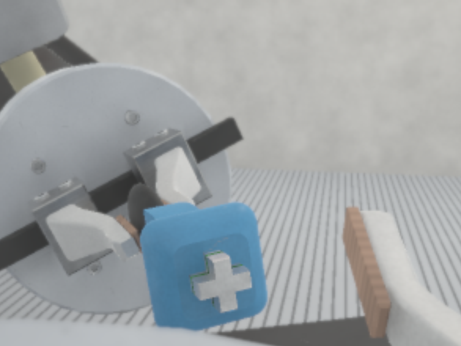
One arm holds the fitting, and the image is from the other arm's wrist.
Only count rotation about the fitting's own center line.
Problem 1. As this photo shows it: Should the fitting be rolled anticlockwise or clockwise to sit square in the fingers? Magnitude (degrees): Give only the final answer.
Anticlockwise, 17°

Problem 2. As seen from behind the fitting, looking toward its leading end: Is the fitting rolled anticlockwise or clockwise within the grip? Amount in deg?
Anticlockwise, 17°

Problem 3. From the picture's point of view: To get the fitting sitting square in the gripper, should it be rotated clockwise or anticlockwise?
Anticlockwise

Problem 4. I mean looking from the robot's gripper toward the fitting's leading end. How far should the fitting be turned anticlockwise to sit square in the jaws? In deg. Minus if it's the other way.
-17
